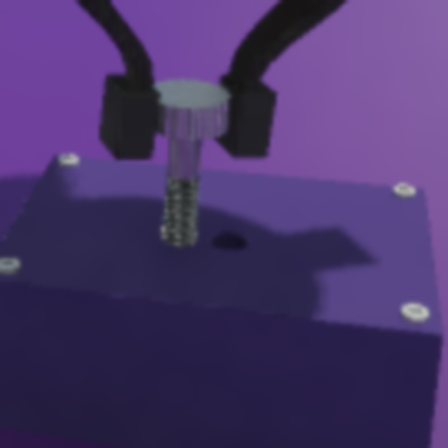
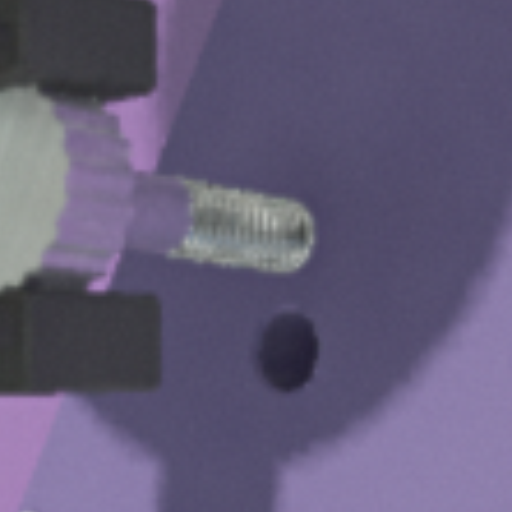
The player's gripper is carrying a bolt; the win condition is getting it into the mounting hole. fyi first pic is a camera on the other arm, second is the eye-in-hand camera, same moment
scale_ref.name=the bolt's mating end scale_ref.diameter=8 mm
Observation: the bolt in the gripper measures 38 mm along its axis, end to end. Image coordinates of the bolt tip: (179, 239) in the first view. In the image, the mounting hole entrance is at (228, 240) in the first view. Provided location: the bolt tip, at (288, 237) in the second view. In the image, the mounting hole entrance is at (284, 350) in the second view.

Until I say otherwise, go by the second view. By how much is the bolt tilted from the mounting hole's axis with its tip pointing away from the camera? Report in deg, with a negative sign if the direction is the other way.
-1
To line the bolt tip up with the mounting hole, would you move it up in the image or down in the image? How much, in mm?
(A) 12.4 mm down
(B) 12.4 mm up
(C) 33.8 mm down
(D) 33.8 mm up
A
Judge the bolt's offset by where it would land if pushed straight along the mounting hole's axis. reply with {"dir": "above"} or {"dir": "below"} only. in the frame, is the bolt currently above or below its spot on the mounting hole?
{"dir": "above"}
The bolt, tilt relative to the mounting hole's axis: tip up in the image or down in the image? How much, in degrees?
1 degree up
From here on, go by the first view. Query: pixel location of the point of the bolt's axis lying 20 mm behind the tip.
(183, 163)
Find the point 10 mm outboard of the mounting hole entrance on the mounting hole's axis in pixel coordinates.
(230, 203)
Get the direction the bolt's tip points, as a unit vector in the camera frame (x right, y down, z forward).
[-0.01, 0.94, 0.33]
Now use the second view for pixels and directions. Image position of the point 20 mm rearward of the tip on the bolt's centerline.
(151, 212)
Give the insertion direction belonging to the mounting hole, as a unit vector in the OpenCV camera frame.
[0.72, 0.09, 0.69]
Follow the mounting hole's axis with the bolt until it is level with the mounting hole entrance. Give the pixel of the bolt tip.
(297, 238)
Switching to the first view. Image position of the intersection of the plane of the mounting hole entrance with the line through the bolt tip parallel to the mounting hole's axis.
(178, 244)
